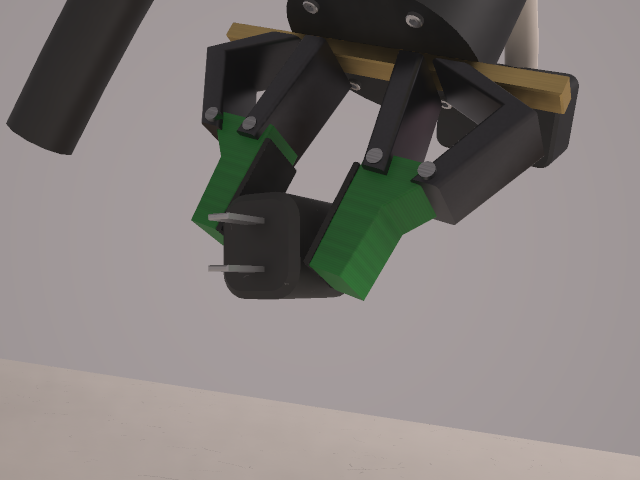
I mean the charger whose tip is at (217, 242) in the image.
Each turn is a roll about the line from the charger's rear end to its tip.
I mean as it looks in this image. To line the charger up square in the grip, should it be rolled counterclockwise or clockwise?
clockwise
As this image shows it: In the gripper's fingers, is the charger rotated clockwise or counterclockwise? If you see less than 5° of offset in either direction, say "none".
counterclockwise
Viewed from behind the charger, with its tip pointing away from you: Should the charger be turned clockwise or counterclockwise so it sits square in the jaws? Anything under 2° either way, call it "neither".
counterclockwise
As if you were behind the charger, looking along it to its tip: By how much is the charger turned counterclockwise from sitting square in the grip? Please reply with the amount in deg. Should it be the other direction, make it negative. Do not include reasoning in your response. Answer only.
-19
